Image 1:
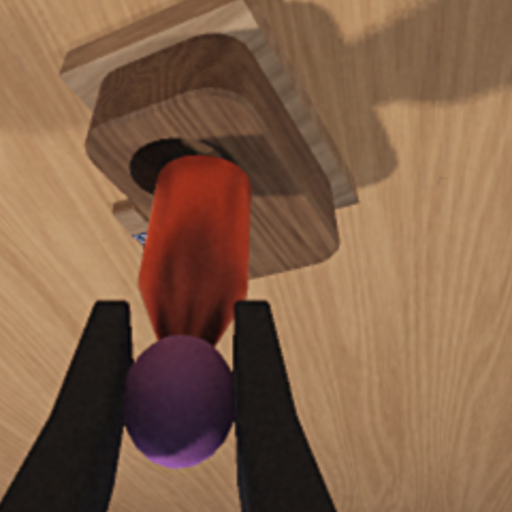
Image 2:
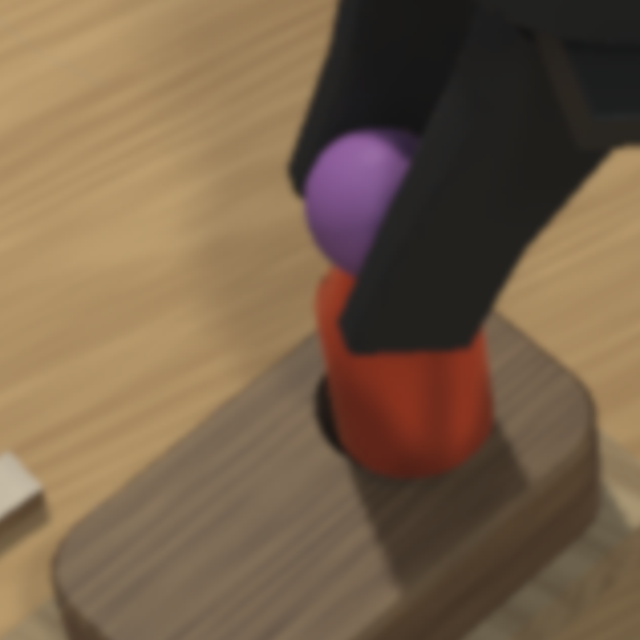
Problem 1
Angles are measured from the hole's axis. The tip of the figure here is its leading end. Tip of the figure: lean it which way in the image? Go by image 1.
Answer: Left
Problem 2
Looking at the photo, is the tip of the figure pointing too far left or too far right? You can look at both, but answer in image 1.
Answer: It's pointing too far right.
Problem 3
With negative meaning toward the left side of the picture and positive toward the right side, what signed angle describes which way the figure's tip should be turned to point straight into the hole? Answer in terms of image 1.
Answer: -2.9°
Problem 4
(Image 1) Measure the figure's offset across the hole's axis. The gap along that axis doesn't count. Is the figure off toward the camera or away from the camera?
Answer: toward the camera
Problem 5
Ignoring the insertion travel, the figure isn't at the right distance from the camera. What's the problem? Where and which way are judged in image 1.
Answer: It's too close to the camera.
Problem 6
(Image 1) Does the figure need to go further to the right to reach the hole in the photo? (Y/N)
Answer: N
